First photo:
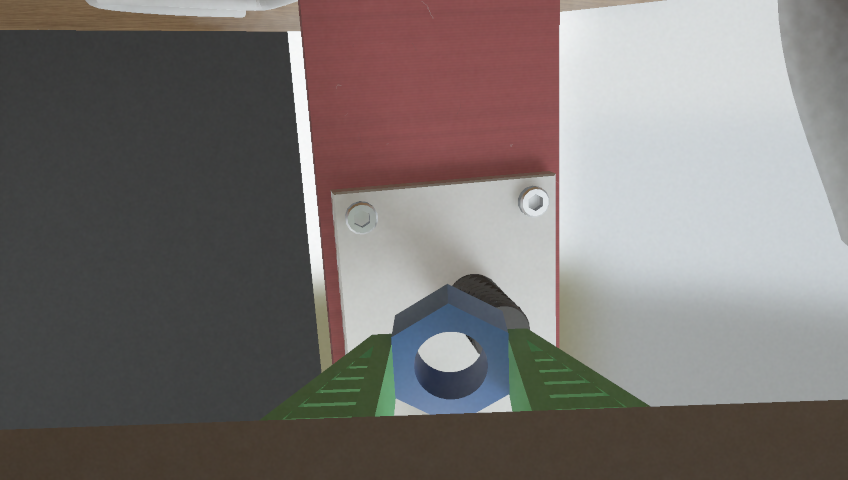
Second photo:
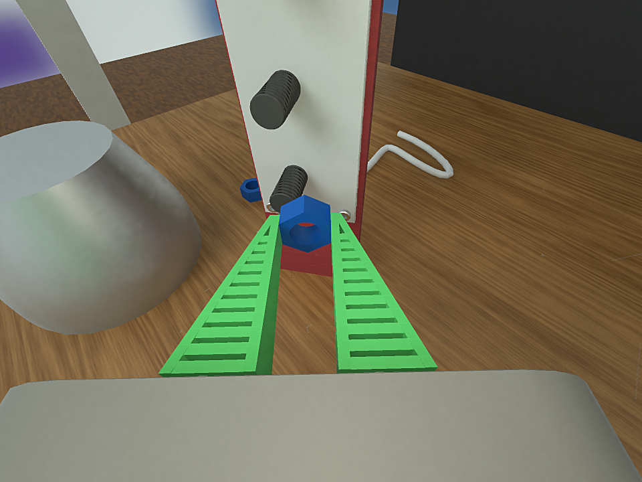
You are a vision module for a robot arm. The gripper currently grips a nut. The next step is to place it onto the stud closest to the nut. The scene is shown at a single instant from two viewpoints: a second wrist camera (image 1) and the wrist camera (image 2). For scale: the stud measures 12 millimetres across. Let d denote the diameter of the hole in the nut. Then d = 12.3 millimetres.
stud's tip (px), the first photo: [501, 333]
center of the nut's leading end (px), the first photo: [449, 341]
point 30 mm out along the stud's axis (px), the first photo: [565, 410]
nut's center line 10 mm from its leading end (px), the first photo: [450, 365]
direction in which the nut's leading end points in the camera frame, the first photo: [0.02, -0.26, 0.97]
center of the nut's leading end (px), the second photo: [306, 215]
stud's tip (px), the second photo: [282, 204]
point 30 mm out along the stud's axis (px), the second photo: [257, 261]
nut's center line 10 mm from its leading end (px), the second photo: [305, 233]
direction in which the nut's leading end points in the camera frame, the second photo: [-0.01, -0.74, 0.67]
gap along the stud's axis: 3.3 mm
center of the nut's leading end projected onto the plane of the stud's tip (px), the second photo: [308, 210]
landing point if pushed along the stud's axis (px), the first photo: [445, 334]
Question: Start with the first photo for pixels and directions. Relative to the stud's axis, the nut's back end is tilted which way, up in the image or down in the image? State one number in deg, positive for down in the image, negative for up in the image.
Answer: 1
